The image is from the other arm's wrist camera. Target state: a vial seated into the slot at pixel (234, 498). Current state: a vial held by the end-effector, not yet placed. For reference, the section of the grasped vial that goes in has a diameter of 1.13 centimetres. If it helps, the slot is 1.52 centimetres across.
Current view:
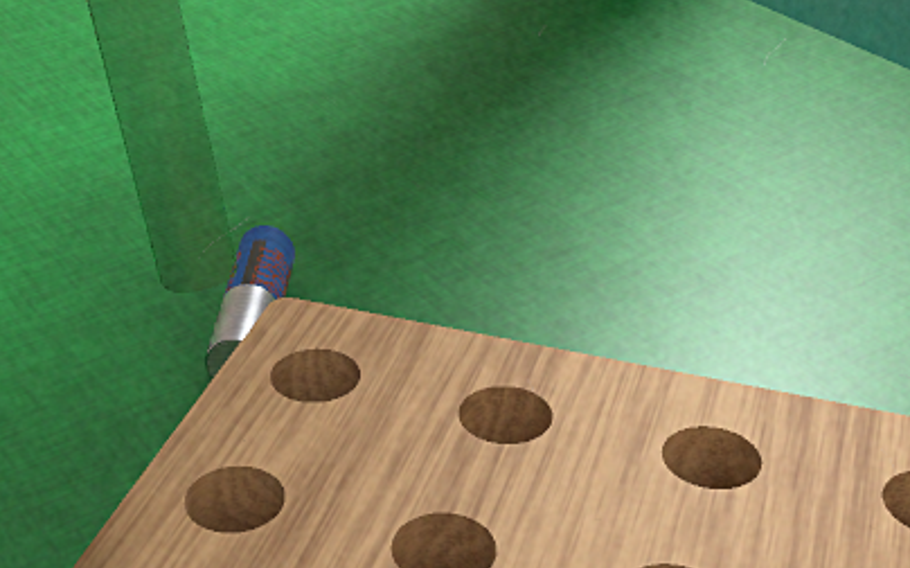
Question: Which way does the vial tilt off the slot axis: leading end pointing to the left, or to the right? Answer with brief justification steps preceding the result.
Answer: Leading end at (200, 280)
30 mm back along its center line: (145, 50)
If it were straight, that would be at (171, 64)
The difference has a component of 25.3 px to the left
At about 7.93 px/mm, that's 25.3 / 7.93 = 3.2 mm
Its top leans asin(3.2 / 30) = 6° that way, so its leading end points to the right
Answer: Right
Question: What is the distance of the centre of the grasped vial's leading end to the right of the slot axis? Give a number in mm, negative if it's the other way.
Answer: -0.8
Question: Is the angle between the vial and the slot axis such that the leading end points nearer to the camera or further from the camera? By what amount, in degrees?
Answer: 16° nearer
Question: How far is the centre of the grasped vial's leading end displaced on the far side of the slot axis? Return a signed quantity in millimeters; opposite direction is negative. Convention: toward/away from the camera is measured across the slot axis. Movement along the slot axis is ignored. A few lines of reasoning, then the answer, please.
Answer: Leading end at (200, 280), slot at (234, 498)
Gap along the axis ≈ 26.1 mm
Pushed straight in, it lands at (220, 426)
Its miss has a component of 73.0 px further from the camera
Scale that way ≈ 4.12 px/mm
Offset = 73.0 / 4.12 = 17.7 mm
Answer: 17.7
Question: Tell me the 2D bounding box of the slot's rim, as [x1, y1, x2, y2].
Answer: [184, 466, 285, 533]
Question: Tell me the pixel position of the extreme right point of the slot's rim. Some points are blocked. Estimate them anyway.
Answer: (284, 492)
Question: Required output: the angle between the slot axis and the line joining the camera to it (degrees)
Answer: 49
